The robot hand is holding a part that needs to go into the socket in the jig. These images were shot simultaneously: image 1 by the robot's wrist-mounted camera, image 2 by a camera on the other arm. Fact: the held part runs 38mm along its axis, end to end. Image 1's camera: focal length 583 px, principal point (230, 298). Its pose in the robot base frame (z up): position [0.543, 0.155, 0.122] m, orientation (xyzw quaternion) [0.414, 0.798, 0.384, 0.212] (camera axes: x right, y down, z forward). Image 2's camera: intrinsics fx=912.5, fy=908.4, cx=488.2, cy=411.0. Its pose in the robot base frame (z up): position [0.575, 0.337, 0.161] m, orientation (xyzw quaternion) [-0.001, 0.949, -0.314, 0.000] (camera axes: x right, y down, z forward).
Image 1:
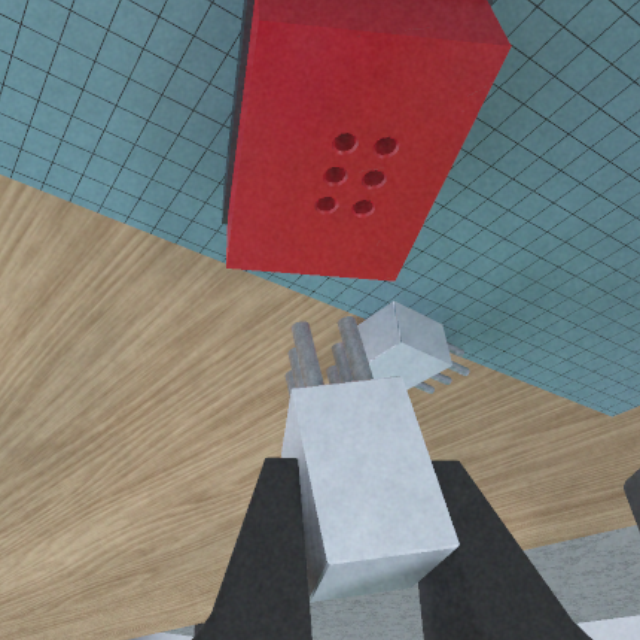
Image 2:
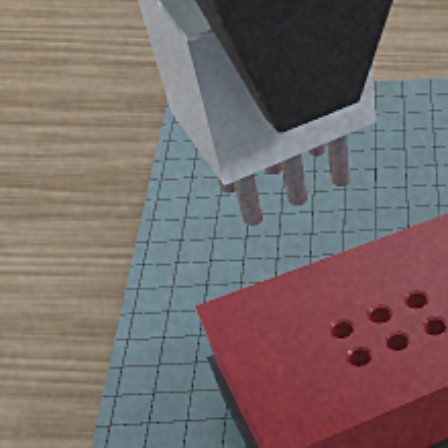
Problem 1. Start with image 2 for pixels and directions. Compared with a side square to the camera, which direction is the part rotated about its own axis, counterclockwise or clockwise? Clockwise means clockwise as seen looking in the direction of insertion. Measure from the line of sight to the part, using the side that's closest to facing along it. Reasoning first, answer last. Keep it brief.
Across its tip, its midline runs from (234, 204) to (334, 161)
Square to the camera, that would run from (228, 189) to (341, 176)
So it's rolled about 21° counterclockwise
Answer: counterclockwise
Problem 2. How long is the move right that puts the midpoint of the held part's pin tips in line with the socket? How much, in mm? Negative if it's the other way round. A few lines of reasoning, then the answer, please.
Tip at (285, 182), socket at (388, 327)
Gap along the axis ≈ 34.3 mm
Pushed straight in, it lands at (317, 323)
Its miss has a component of 69.5 px left
Scale that way ≈ 5.22 px/mm
Offset = 69.5 / 5.22 = 13.3 mm
Answer: 13.3
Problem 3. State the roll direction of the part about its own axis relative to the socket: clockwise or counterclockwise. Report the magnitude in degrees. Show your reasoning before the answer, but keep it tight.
Across its tip, its midline runs from (234, 204) to (334, 161)
Matched to the socket, that would run from (232, 200) to (337, 165)
So it's rolled about 6° counterclockwise
Answer: 6° counterclockwise
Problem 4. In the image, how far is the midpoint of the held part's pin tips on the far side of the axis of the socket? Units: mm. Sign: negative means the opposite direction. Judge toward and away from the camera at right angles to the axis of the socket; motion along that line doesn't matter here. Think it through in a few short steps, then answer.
Image 2: tip at (285, 182), socket at (388, 327)
Image 1: tip at (318, 349), socket at (354, 178)
Let g be the gap along the axis, d the offset away from image 2's camera, and s the offset to the right in image 2
s ≈ -13.3 mm
In image 2 it looks 25.4 mm out along the axis: 0.67 g + 0.74 d + 0.04 s = 25.4
In image 1 it looks 28.7 mm out along the axis: 0.66 g - 0.47 d - 0.59 s = 28.7
Solving: g = 34.4 mm, d = 3.9 mm
Answer: 3.9
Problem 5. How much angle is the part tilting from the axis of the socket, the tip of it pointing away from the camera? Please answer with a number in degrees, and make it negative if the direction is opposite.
8
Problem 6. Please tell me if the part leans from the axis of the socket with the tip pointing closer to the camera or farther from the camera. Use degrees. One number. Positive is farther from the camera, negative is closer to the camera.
8
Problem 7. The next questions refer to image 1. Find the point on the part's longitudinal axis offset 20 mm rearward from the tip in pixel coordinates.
(344, 454)
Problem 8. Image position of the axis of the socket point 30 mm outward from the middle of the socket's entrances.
(374, 294)
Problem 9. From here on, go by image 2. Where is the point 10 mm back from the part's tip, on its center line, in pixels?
(277, 136)
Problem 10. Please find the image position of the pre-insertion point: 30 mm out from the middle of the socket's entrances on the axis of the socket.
(372, 206)
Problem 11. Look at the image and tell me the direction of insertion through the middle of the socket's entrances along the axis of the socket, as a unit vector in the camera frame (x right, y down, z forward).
[0.00, 0.60, 0.80]
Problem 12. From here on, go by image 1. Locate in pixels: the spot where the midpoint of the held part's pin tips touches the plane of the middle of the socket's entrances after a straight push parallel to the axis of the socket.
(306, 216)
